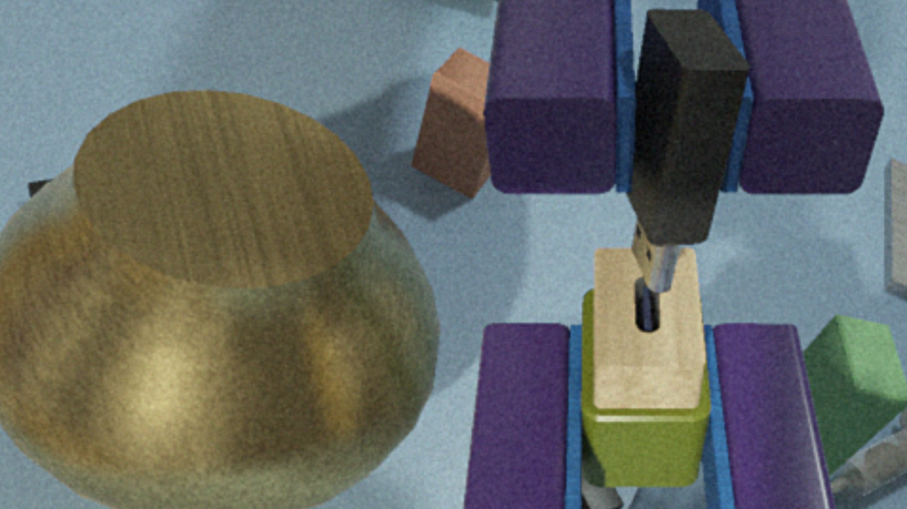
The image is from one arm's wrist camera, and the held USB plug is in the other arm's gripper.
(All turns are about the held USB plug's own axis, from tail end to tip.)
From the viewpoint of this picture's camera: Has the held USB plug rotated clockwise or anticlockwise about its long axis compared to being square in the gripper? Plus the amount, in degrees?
14 degrees anticlockwise
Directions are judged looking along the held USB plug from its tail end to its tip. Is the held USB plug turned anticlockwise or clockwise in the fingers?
anticlockwise
